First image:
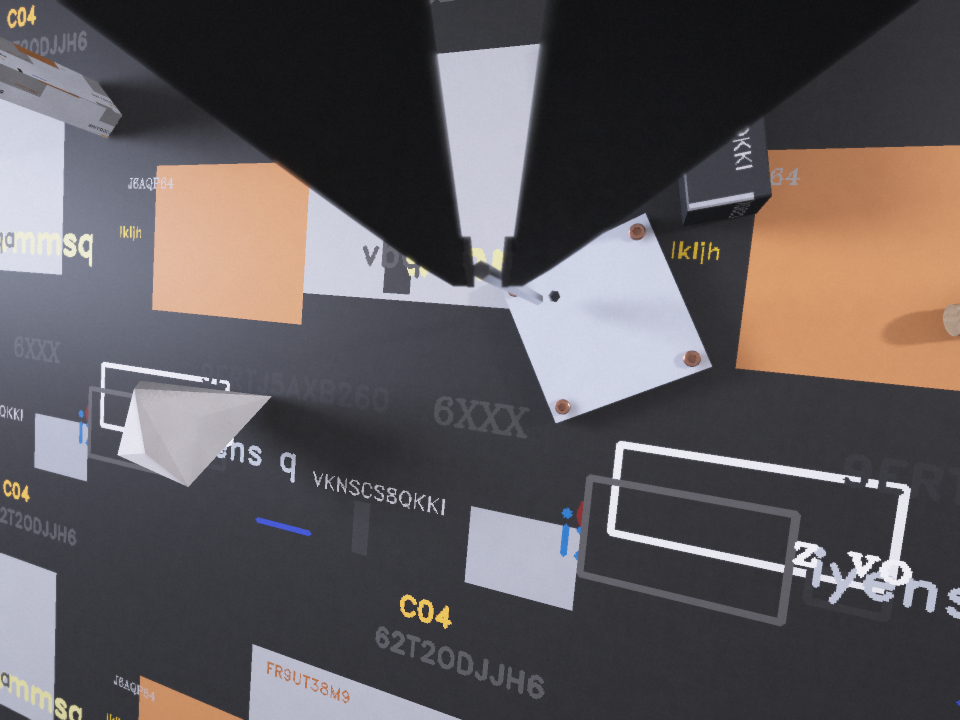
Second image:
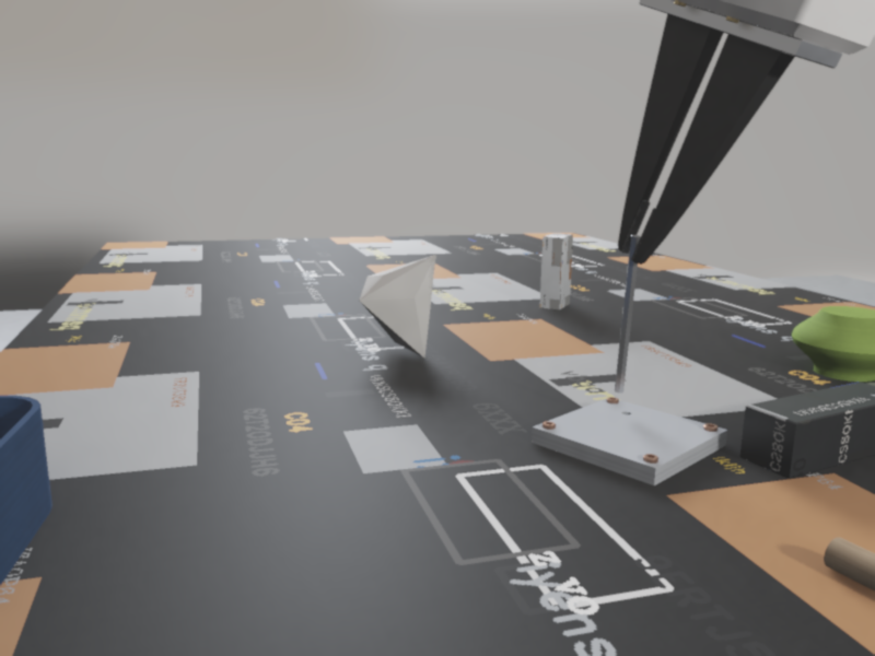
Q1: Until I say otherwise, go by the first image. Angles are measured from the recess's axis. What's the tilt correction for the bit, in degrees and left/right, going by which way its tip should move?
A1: 2.2° right
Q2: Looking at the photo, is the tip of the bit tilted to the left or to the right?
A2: To the left.
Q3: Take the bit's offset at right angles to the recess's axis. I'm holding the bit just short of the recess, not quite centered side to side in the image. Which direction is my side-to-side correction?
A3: Rightward.
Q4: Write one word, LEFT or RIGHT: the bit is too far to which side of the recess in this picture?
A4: LEFT
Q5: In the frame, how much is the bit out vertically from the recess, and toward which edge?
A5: 1.9 mm, toward the bottom edge
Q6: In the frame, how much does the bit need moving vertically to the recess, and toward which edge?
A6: 1.9 mm, toward the top edge
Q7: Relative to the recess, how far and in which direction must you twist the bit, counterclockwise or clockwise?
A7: Twist it 21.3° counterclockwise.
